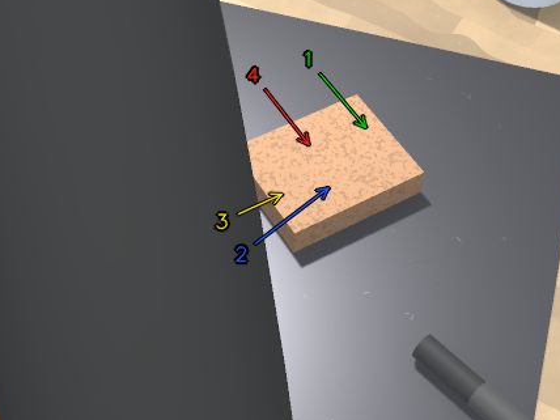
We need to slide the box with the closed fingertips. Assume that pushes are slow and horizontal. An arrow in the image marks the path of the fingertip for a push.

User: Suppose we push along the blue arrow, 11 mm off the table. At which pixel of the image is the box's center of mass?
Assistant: [326, 170]

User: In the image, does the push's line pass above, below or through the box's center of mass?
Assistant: Below it

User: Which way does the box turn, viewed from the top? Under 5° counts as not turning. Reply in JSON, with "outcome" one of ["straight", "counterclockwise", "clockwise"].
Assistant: {"outcome": "counterclockwise"}
